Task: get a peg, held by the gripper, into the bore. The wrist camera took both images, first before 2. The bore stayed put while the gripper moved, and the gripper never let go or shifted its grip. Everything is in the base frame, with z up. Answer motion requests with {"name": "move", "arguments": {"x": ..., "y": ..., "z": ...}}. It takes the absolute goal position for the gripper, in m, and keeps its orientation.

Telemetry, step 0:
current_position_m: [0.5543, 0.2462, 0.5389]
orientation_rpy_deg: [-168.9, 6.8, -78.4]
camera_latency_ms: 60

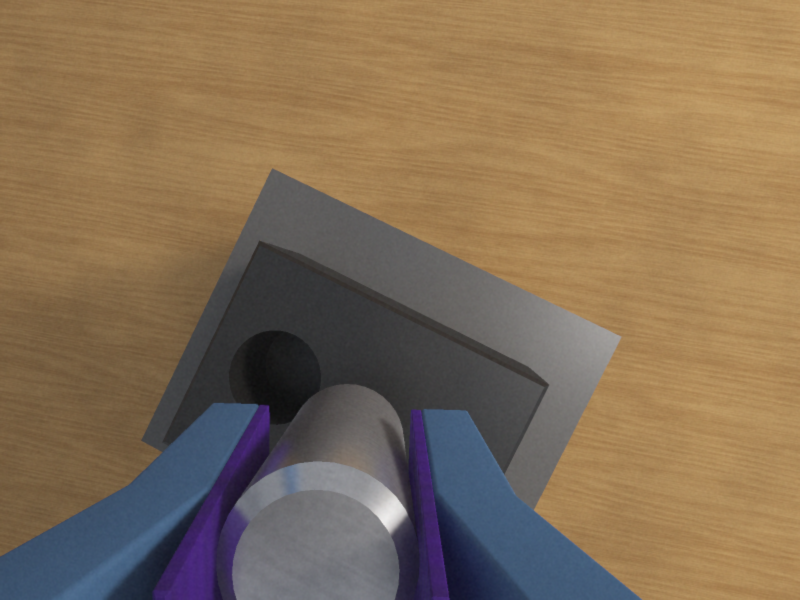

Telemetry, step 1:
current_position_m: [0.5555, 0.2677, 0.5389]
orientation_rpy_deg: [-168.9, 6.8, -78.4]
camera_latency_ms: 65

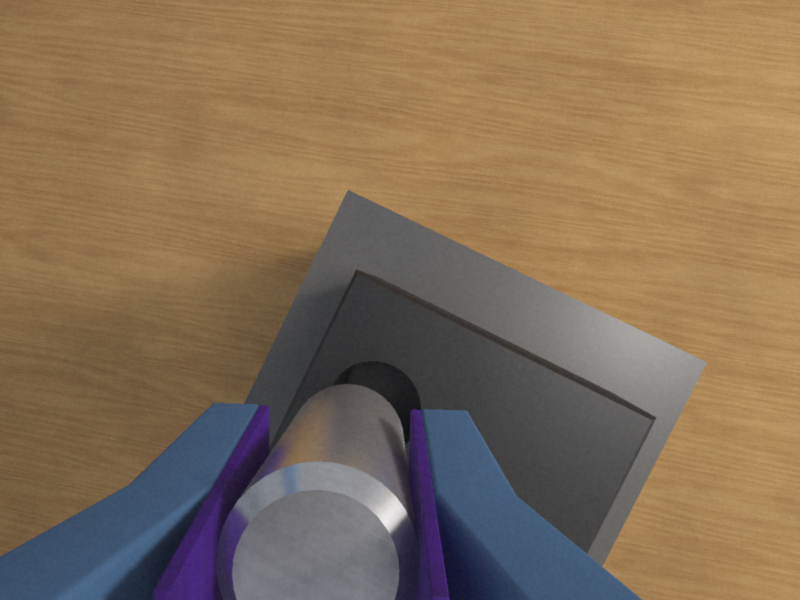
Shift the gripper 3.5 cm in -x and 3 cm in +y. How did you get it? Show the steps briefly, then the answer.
Now at [0.5555, 0.2677, 0.5389]
Move by [-0.0350, 0.0300, 0.0000]
x: 0.5555 - 0.0350 = 0.5205
y: 0.2677 + 0.0300 = 0.2977
z: 0.5389 + 0.0000 = 0.5389
Final answer: {"name": "move", "arguments": {"x": 0.5205, "y": 0.2977, "z": 0.5389}}
